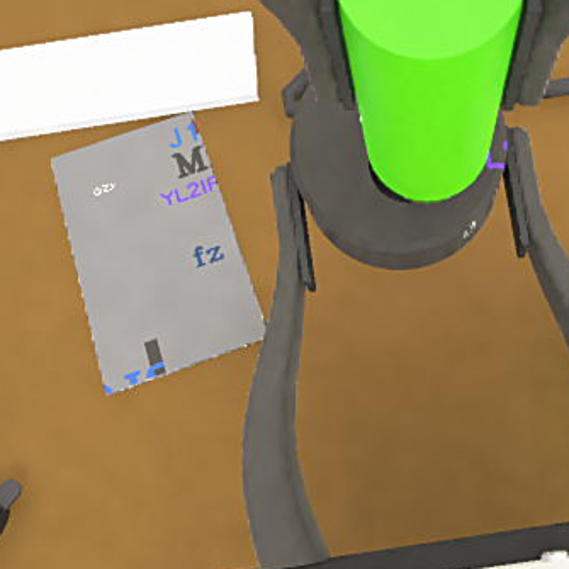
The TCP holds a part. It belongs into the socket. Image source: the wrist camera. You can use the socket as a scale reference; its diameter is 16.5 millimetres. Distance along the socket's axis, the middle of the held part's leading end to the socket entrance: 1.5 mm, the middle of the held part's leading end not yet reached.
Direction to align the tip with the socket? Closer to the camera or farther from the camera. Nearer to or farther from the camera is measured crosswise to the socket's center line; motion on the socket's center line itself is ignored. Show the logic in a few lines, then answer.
Tip at (427, 170), socket at (408, 162)
Gap along the axis ≈ 1.5 mm
Pushed straight in, it lands at (427, 173)
Its miss has a component of 11.1 px closer to the camera
Scale that way ≈ 4.84 px/mm
Offset = 11.1 / 4.84 = 2.3 mm
Final answer: farther
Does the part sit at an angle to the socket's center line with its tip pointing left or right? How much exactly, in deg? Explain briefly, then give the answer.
Tip at (427, 170)
50 mm back along its center line: (429, 30)
If it were straight, that would be at (429, 30)
The difference has a component of 0.0 px right
At about 7.54 px/mm, that's 0.0 / 7.54 = 0.0 mm
Its tail end leans asin(0.0 / 50) = 0° that way
Final answer: 0°
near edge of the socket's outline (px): (409, 202)
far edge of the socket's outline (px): (408, 123)
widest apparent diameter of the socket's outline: 81 px
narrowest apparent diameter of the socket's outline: 79 px
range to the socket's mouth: 15.6 cm
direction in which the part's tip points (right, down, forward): [0.03, 0.03, 1.00]
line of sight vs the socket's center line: 21°
